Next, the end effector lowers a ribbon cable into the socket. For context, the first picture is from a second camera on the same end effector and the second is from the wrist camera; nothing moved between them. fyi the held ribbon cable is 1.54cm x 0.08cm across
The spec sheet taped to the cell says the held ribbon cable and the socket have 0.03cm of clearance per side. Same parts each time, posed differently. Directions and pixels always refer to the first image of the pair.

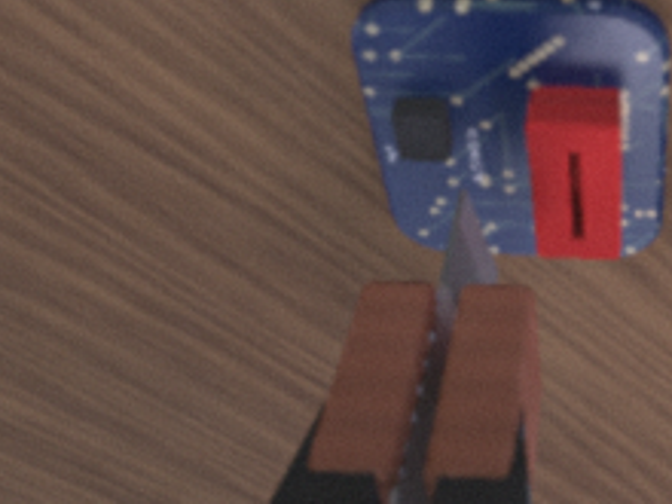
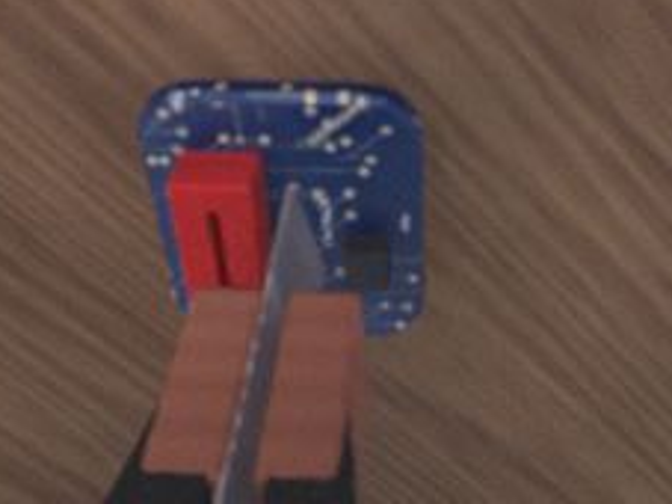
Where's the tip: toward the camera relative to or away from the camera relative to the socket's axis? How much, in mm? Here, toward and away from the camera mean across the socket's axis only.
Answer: 8.0 mm away
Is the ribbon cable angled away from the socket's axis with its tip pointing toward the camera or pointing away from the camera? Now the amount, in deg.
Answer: 3 degrees away
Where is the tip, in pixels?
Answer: x=479, y=232
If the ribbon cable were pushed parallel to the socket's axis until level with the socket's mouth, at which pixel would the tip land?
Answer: x=480, y=228
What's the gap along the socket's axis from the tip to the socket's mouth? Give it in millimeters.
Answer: 0.5 mm

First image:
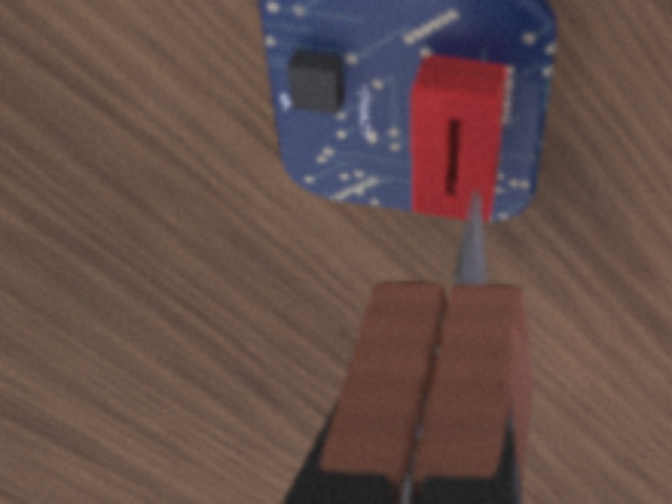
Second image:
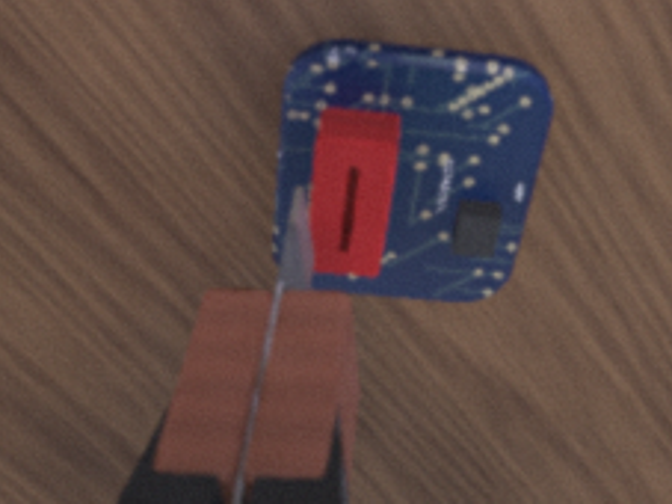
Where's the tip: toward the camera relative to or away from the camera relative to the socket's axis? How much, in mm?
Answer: 4.3 mm away
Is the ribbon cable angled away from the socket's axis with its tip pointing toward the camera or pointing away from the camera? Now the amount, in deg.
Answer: 8 degrees away
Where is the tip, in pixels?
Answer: x=480, y=238
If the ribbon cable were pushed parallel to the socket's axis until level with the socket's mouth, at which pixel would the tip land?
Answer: x=490, y=190
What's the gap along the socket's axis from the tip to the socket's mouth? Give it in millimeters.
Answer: 5.8 mm

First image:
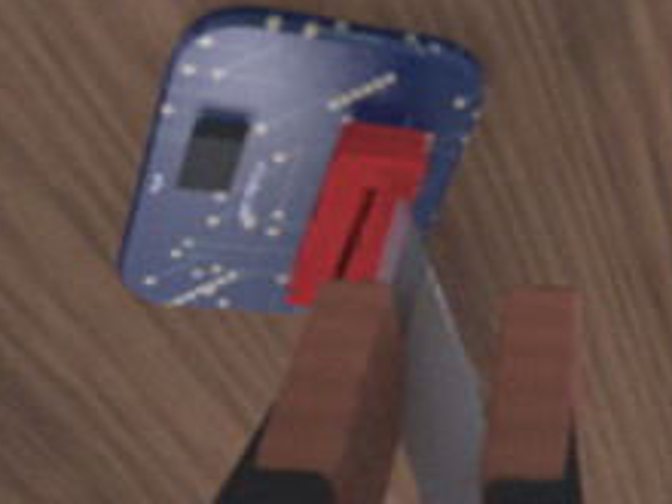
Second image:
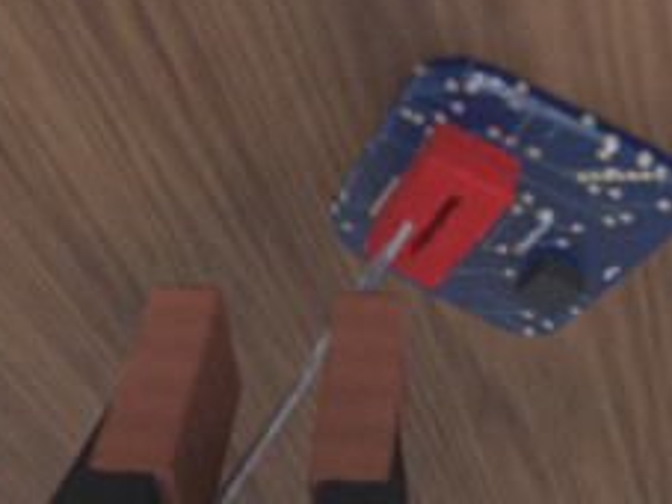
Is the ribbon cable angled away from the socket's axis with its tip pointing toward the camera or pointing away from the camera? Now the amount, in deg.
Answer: 10 degrees away
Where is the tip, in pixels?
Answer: x=385, y=256
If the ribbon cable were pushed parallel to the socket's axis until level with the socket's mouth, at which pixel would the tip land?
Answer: x=387, y=236
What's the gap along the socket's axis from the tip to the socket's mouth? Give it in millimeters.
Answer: 2.5 mm

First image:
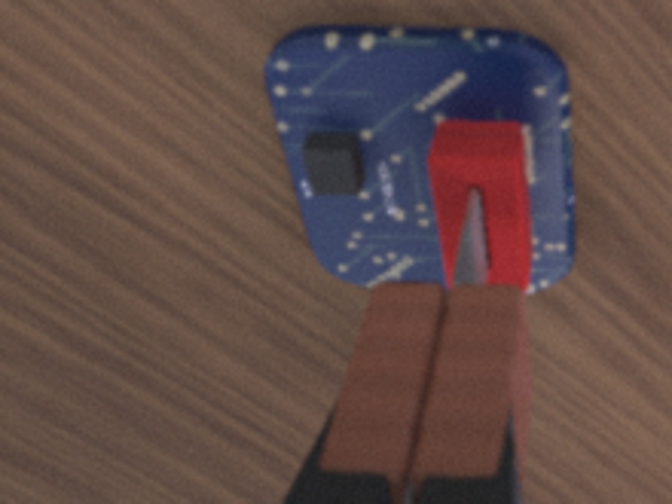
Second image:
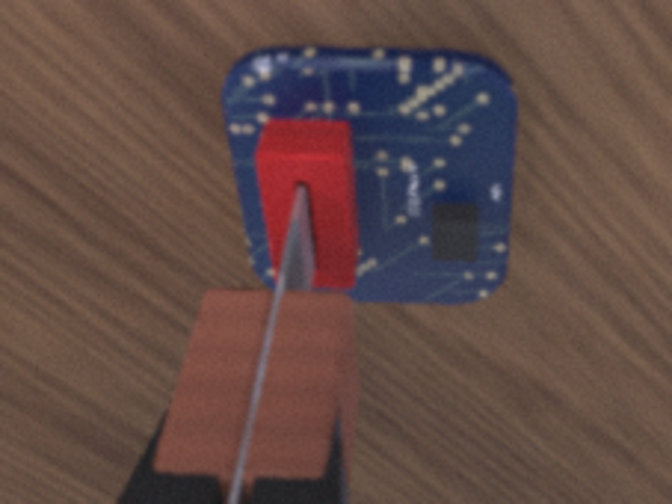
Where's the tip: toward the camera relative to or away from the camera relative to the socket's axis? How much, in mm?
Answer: 0.0 mm
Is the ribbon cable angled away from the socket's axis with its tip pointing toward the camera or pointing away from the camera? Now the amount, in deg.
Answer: 0 degrees
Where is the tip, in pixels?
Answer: x=479, y=232
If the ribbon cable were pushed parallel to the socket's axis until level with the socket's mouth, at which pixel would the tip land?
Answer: x=480, y=230
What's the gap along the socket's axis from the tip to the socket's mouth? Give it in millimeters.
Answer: 0.2 mm

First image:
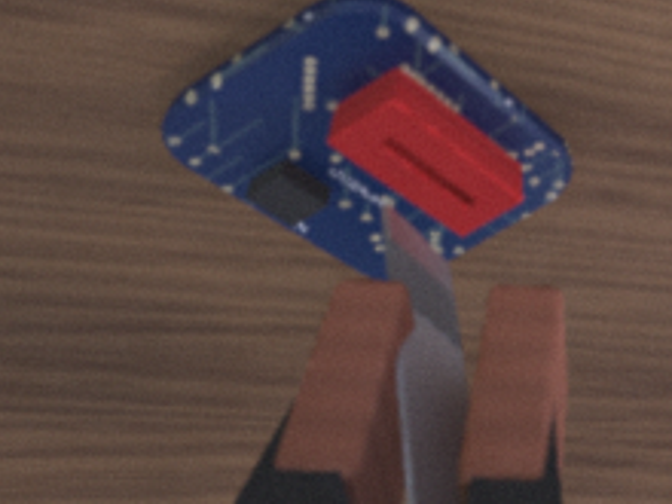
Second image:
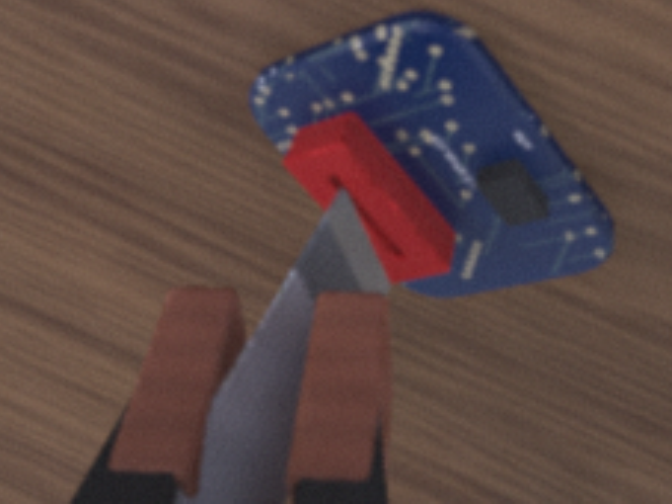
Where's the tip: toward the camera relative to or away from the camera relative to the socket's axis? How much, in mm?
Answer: 4.2 mm away
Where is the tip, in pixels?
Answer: x=416, y=236
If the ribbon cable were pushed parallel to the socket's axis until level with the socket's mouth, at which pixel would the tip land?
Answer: x=420, y=198
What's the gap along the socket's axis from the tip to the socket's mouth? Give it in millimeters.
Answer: 4.8 mm

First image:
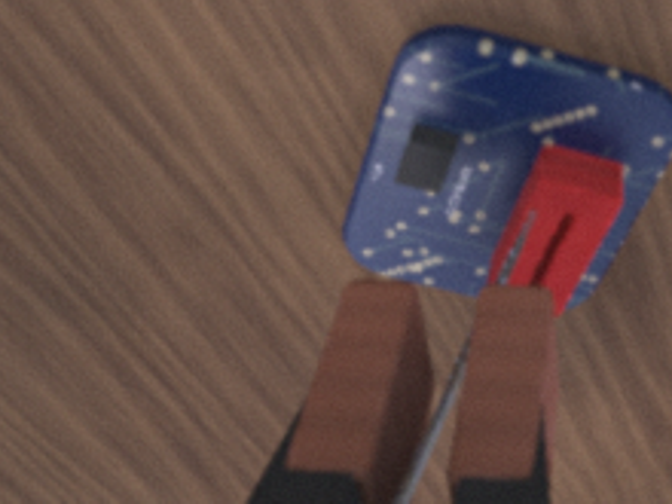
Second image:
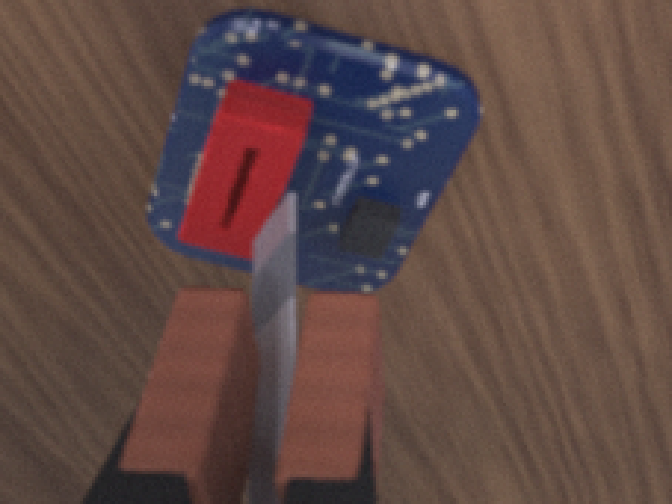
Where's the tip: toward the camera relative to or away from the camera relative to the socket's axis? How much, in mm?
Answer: 1.1 mm toward
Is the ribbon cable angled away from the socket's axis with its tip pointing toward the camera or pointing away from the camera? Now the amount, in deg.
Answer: 16 degrees away
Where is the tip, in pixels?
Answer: x=509, y=260
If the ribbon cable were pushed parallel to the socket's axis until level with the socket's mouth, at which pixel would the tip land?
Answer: x=511, y=245
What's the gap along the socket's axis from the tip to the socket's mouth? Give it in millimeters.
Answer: 1.8 mm
